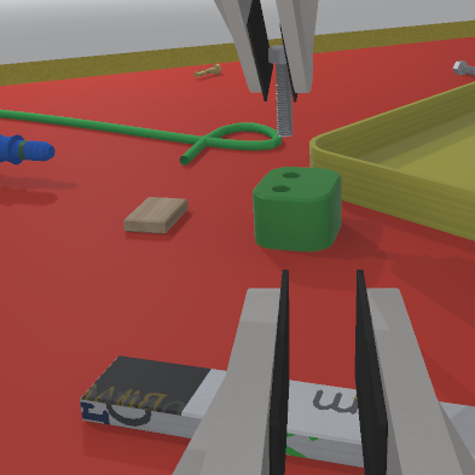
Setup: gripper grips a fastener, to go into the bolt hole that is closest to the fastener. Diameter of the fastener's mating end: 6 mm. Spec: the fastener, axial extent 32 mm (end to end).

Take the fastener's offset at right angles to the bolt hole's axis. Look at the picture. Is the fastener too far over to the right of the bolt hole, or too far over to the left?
right
